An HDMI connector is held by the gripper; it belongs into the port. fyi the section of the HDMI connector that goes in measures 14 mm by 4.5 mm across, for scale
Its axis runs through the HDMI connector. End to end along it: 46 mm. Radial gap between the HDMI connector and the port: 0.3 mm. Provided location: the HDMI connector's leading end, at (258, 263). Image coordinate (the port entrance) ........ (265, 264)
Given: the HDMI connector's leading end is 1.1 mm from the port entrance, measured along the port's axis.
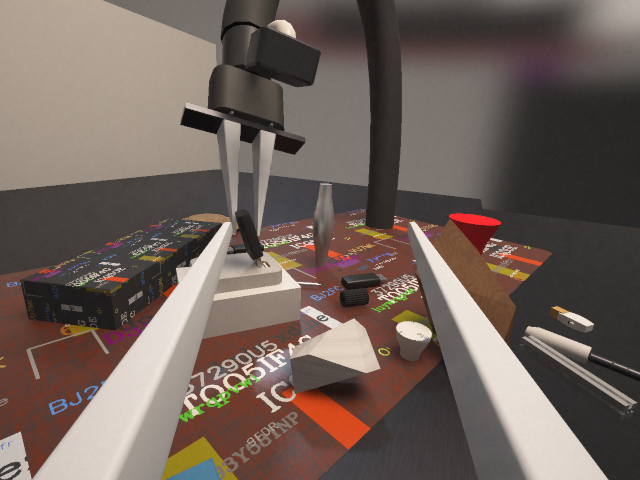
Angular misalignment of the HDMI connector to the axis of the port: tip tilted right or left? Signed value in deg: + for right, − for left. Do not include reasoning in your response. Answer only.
16
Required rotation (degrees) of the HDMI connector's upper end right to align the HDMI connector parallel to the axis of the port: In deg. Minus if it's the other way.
16
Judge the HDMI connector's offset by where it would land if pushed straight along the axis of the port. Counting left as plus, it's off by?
5.8 mm
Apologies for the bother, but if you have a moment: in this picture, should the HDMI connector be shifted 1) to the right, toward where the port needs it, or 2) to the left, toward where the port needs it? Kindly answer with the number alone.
1
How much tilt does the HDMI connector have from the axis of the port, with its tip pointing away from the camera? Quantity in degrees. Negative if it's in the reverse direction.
9
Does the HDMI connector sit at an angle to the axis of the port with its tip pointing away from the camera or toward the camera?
away
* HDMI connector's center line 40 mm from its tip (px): (243, 219)
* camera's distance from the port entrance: 27.9 cm
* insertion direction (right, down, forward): [-0.06, 0.95, 0.30]
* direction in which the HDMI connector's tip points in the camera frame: [0.19, 0.87, 0.47]
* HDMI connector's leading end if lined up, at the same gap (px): (265, 262)
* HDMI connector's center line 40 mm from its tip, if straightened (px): (258, 215)
